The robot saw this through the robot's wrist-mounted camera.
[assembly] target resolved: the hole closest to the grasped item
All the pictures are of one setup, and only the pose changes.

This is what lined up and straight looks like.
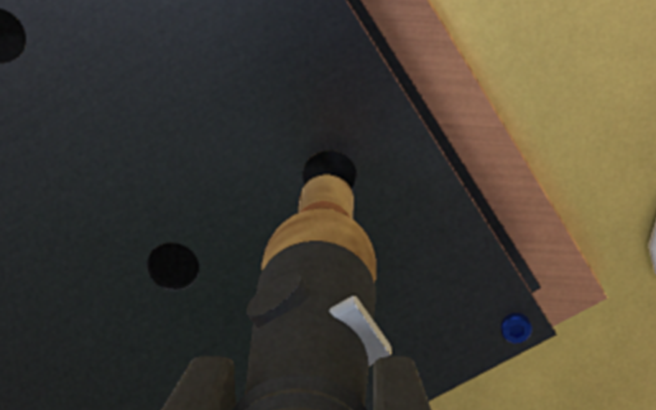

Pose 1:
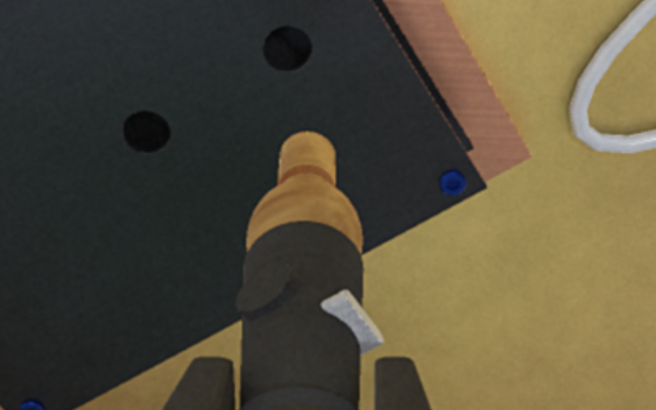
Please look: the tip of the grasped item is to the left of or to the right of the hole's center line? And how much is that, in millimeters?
right, 3.4 mm
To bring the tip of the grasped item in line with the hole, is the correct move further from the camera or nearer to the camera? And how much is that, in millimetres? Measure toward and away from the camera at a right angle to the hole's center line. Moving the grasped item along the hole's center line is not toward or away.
nearer, 2.9 mm
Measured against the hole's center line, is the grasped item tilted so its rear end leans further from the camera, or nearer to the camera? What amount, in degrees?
further, 1°
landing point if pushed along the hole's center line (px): (305, 63)
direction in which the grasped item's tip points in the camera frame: [-0.04, -0.47, 0.88]

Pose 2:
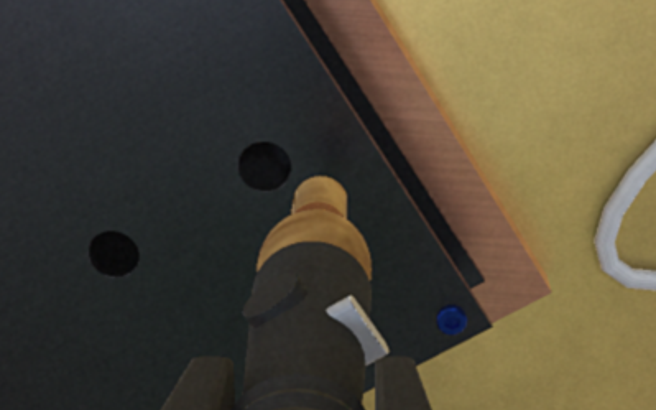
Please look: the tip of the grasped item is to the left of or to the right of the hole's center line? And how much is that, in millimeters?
right, 10.4 mm
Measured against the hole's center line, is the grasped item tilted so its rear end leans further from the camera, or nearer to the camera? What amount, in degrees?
nearer, 1°
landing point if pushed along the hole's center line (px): (326, 170)
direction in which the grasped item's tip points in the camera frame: [-0.01, -0.34, 0.94]

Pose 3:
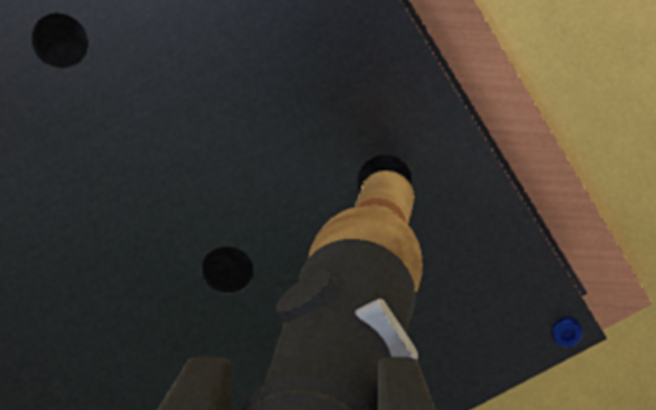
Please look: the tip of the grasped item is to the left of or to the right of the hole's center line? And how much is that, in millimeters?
right, 0.5 mm
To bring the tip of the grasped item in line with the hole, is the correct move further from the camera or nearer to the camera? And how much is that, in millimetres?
further, 2.1 mm
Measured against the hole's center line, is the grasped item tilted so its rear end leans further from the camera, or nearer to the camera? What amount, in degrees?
further, 2°
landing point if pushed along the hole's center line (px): (387, 168)
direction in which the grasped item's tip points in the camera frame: [0.14, -0.35, 0.92]

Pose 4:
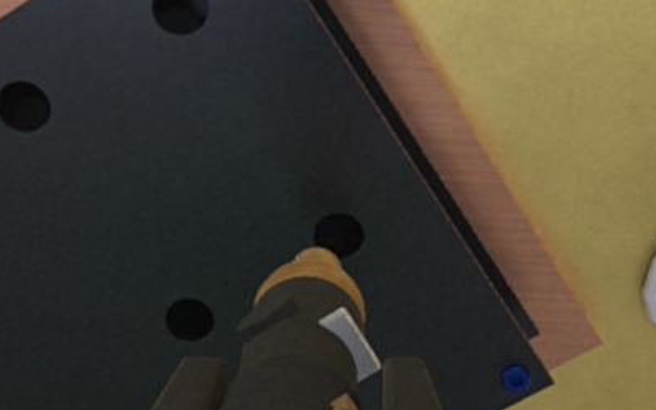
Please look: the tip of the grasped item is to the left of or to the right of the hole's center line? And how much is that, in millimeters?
left, 3.2 mm
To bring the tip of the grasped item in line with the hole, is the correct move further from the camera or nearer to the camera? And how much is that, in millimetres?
further, 0.7 mm
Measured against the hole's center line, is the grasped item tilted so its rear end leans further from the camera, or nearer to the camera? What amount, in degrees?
nearer, 13°
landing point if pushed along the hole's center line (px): (321, 231)
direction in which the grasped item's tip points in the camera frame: [-0.01, -0.12, 0.99]

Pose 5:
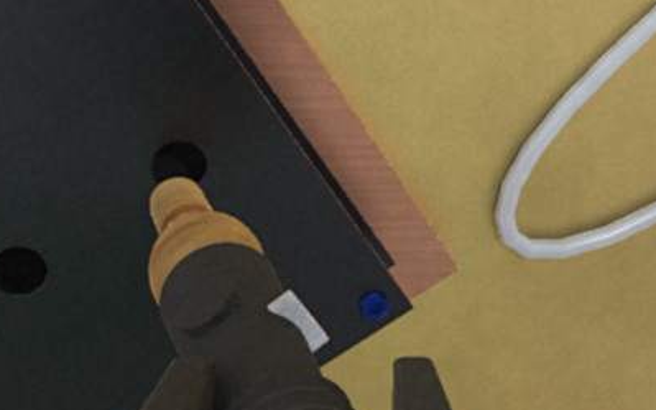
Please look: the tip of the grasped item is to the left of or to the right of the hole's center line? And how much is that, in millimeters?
left, 0.4 mm
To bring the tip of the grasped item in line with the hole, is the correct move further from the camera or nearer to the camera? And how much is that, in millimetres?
nearer, 1.3 mm
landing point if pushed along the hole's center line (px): (176, 173)
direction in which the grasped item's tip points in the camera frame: [-0.35, -0.34, 0.87]
